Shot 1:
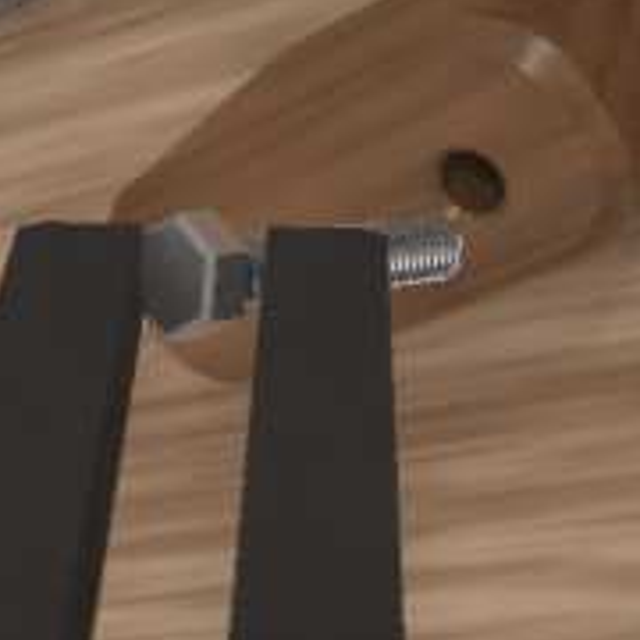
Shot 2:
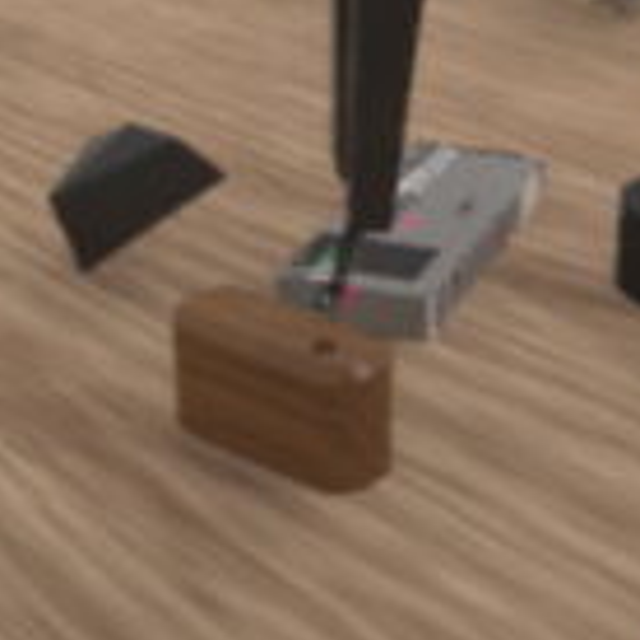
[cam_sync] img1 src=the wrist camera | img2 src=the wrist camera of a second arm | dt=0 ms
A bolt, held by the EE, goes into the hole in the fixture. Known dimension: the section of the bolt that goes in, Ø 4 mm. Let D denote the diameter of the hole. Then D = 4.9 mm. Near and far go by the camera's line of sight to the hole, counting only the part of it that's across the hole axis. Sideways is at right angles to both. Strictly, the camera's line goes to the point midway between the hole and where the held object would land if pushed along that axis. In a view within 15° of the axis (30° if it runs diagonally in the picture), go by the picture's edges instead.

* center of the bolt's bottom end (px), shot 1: (440, 248)
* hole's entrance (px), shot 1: (467, 187)
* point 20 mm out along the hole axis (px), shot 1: (324, 351)
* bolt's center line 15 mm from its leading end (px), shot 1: (265, 267)
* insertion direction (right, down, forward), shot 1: [0.45, -0.40, 0.80]
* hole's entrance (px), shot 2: (322, 345)
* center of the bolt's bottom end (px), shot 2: (332, 302)
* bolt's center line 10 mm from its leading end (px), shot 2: (347, 245)
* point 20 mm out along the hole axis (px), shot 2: (321, 239)
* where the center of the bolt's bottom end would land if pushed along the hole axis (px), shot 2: (332, 350)
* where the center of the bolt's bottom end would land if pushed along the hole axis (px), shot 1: (499, 178)
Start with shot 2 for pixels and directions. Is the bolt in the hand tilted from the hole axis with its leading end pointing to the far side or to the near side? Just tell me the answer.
near side
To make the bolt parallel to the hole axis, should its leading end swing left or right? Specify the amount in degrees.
16 degrees right
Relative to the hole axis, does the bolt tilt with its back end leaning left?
no
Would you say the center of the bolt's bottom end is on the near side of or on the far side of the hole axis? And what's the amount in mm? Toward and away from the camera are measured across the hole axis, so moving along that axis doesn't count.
2.0 mm to the near side
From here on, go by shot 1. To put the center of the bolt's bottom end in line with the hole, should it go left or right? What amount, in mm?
1.2 mm left
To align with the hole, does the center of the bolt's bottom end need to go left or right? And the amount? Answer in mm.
1.2 mm left
